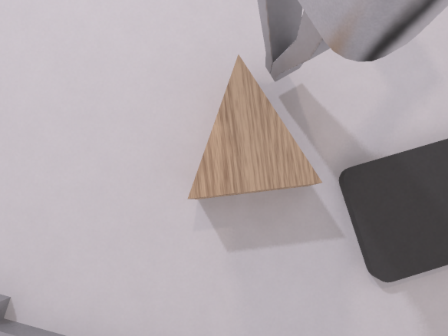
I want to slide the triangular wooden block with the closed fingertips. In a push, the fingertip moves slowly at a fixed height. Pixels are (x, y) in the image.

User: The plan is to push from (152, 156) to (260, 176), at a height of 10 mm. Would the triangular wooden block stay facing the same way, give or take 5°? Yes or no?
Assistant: No
